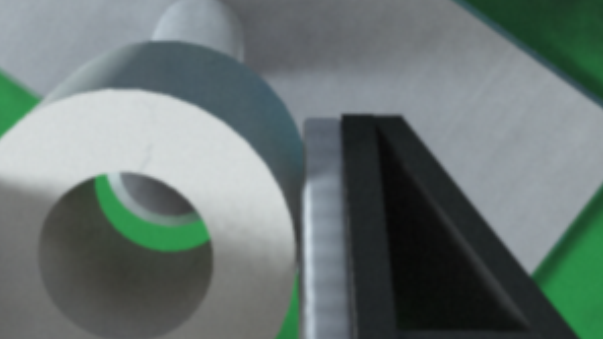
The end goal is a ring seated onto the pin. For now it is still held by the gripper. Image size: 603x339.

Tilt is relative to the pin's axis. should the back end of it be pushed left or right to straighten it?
right
